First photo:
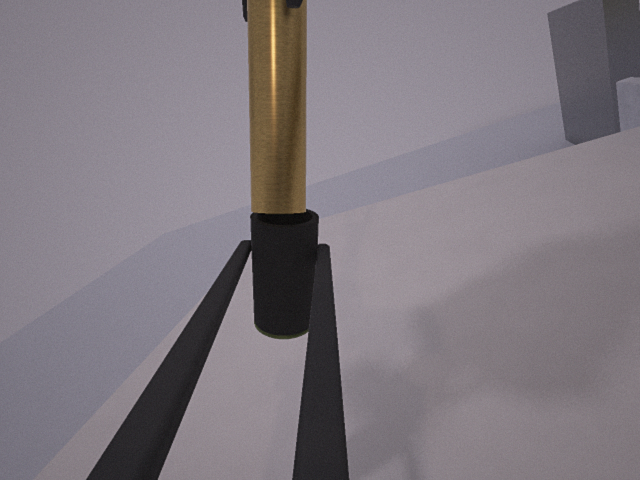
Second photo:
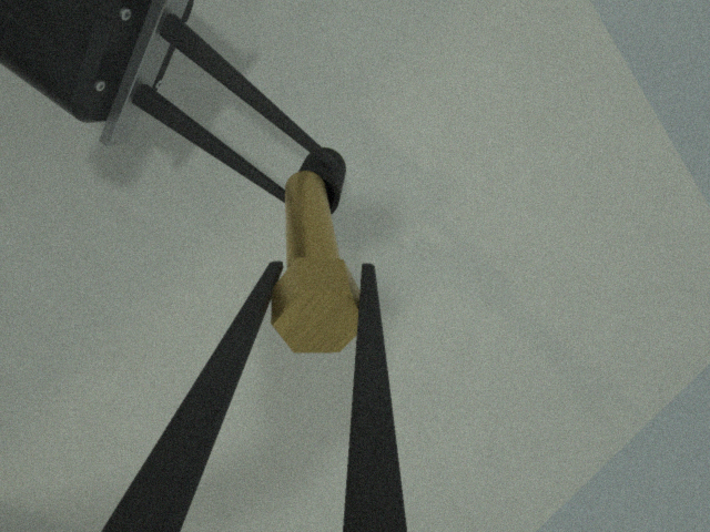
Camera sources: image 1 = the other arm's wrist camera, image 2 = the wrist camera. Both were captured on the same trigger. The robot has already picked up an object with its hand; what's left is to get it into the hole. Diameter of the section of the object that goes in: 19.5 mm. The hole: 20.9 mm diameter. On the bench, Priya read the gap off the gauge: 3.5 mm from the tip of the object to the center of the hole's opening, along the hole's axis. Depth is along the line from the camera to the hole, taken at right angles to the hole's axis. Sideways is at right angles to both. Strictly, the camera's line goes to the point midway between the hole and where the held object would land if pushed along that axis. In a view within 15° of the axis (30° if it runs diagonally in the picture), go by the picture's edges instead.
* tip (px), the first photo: (278, 211)
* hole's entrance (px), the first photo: (284, 215)
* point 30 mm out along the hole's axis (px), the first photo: (284, 132)
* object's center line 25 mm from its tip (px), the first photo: (278, 138)
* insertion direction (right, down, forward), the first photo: [-0.04, 0.93, 0.37]
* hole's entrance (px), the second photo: (314, 196)
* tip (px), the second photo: (305, 189)
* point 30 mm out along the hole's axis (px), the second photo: (304, 220)
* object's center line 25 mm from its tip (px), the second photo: (308, 214)
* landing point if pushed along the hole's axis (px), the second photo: (306, 187)
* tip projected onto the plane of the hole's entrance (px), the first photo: (278, 220)

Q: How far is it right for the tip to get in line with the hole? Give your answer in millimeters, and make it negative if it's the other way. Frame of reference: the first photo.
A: 2

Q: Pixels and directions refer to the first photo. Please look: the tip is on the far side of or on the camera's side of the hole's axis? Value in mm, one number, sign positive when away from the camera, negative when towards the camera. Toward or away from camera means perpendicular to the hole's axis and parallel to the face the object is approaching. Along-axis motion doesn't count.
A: -5

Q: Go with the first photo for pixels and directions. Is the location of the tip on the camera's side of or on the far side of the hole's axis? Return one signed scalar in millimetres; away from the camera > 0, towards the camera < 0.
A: -5

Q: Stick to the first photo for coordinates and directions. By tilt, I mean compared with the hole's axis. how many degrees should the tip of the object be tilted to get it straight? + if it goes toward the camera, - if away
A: -13°

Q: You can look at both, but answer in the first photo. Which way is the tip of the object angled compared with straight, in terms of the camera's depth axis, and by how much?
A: Toward the camera, 13°
